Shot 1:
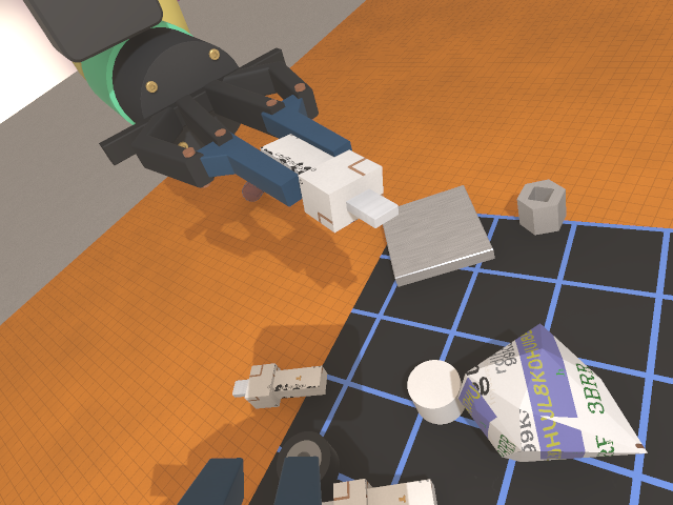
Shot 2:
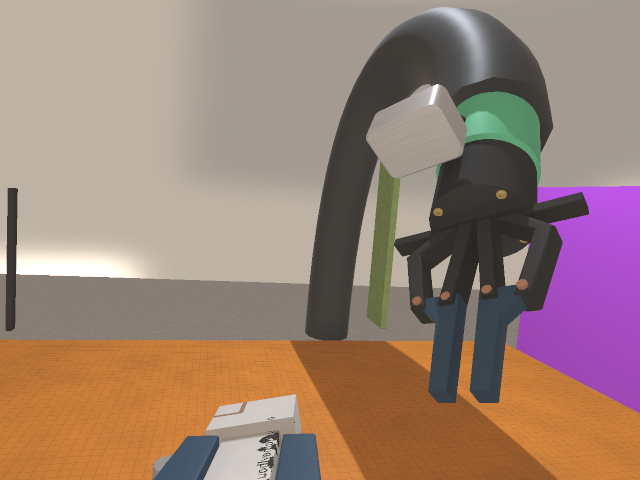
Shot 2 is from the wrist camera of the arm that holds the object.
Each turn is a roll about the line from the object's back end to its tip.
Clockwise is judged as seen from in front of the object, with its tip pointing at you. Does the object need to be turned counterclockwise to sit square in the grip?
Yes
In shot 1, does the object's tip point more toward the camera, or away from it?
Toward
